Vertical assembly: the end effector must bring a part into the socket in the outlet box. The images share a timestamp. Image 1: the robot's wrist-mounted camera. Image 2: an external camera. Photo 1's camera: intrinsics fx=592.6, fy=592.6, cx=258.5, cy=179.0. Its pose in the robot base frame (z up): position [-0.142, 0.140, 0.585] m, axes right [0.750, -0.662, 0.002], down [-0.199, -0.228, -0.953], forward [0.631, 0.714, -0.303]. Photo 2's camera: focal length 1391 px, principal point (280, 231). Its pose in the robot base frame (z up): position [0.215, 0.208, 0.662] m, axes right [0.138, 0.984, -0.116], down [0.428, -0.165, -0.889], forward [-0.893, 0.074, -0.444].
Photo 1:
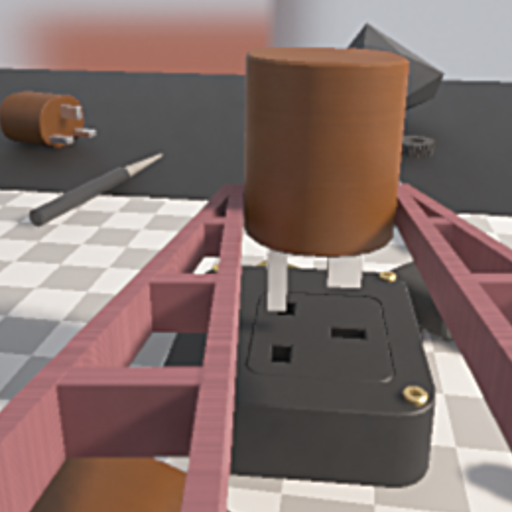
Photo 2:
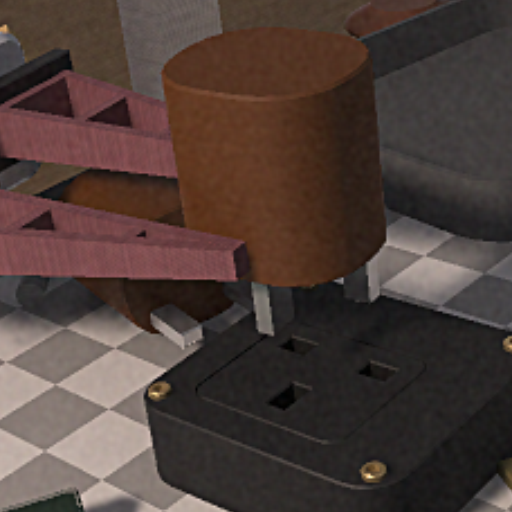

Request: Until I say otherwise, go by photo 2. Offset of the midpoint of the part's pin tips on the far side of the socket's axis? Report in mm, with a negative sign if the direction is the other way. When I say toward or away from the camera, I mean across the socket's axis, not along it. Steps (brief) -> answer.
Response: Photo 2: tip at (295, 308), socket at (310, 378)
Photo 1: tip at (312, 284), socket at (319, 330)
Let g be the gap along the axis, d the offset away from photo 2's camera, and s the offset to the right in photo 2
s ≈ -1.2 mm
In photo 2 it looks 15.0 mm out along the axis: 0.84 g + 0.54 d = 15.0
In photo 1 it looks 11.1 mm out along the axis: 0.85 g - 0.36 d + 0.38 s = 11.1
Solving: g = 15.3 mm, d = 4.0 mm
Answer: 4.0

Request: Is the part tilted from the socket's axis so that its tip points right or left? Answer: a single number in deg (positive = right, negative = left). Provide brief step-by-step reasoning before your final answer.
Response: Tip at (295, 308)
50 mm back along its center line: (269, 91)
If it were straight, that would be at (267, 89)
The difference has a component of 1.0 px right
At about 5.06 px/mm, that's 1.0 / 5.06 = 0.2 mm
Its upper end leans asin(0.2 / 50) = 0° that way
Answer: 0

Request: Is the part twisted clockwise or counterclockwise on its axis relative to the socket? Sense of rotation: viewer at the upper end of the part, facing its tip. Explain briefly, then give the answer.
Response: Across its tip, its midline runs from (241, 295) to (352, 322)
Matched to the socket, that would run from (245, 292) to (348, 326)
So it's rolled about 6° counterclockwise
Answer: Counterclockwise

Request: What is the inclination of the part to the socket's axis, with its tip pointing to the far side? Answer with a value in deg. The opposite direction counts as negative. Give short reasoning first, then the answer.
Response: Tip at (295, 308)
50 mm back along its center line: (269, 91)
If it were straight, that would be at (267, 89)
The difference has a component of 2.1 px to the near side
At about 1.79 px/mm, that's 2.1 / 1.79 = 1.2 mm
Its upper end leans asin(1.2 / 50) = 1° that way, so its tip points to the far side
Answer: 1
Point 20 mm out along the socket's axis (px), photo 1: (322, 261)
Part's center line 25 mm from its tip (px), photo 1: (317, 189)
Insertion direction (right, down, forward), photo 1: [0.00, 0.95, 0.30]
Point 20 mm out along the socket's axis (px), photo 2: (300, 297)
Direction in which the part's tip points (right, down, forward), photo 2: [0.11, 0.88, 0.46]
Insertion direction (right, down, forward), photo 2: [0.12, 0.89, 0.44]
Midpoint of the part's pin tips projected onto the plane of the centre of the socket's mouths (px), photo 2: (303, 369)
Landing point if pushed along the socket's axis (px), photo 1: (311, 337)

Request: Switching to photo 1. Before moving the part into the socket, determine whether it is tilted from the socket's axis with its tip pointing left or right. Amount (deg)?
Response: 1 degree left
